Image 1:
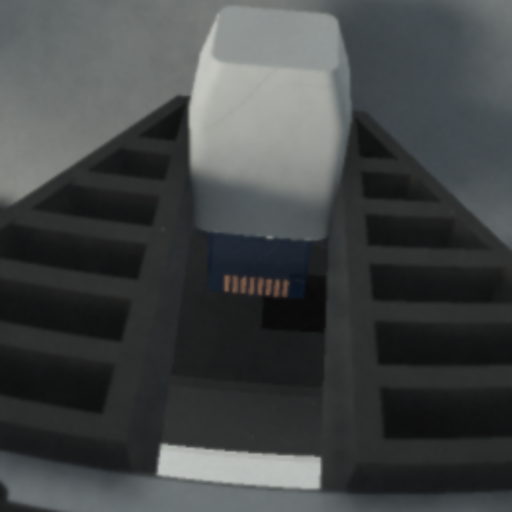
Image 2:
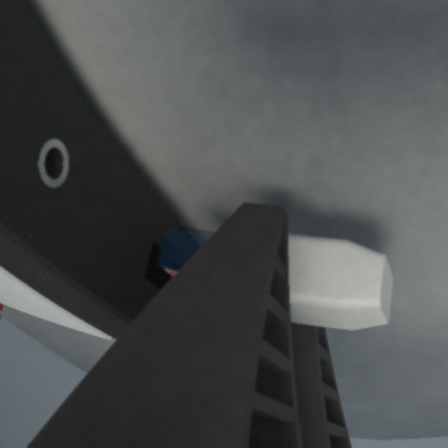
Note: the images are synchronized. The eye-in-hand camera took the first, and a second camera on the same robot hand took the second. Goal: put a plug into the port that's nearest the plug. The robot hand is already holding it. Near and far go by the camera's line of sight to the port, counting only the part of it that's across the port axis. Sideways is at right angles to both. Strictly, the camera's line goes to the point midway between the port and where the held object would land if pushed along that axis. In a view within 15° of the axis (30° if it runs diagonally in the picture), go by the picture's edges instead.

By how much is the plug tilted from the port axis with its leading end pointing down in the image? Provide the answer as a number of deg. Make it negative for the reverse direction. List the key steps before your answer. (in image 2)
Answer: Leading end at (176, 259)
30 mm back along its center line: (337, 285)
If it were straight, that would be at (338, 277)
The difference has a component of 8.4 px down in the image
At about 6.1 px/mm, that's 8.4 / 6.1 = 1.4 mm
Its back end leans asin(1.4 / 30) = 3° that way, so its leading end points up in the image
=> -3
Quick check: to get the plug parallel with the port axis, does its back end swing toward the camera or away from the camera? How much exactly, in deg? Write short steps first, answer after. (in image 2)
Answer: If it were straight, the plug would be seen about 60° from end-on
It's seen about 59° from end-on
Its back end leans 60 - 59 = 1° toward the camera, so its leading end points away from the camera
=> away, 1°
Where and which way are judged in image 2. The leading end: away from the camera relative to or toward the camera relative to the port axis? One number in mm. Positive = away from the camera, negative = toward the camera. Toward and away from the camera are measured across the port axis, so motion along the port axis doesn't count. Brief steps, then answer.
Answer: Image 2: leading end at (176, 259), port at (164, 271)
Image 1: leading end at (257, 274), port at (310, 309)
Let g be the gap along the axis, d the offset away from image 2's camera, and s the offset downward in image 2
s ≈ -2.6 mm
In image 2 it looks 2.1 mm out along the axis: 0.86 g + 0.51 d + 0.01 s = 2.1
In image 1 it looks -7.2 mm across the axis (right is positive): 0.9 d + 0.44 s = -7.2
Solving: g = 6.5 mm, d = -6.7 mm
=> -6.7
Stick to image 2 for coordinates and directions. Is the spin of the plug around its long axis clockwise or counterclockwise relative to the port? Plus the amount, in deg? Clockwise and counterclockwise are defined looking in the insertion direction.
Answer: clockwise, 1°
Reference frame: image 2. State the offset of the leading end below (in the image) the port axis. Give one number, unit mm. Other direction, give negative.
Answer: -2.6
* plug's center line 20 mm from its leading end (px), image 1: (265, 169)
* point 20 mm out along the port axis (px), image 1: (327, 209)
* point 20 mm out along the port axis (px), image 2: (258, 285)
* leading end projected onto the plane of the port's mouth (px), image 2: (146, 254)
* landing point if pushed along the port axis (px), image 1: (254, 303)
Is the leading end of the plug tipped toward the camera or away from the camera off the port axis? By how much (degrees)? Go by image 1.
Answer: away, 3°
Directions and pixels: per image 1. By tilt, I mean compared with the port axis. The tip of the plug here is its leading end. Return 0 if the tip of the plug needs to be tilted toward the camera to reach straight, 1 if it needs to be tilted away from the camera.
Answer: 0
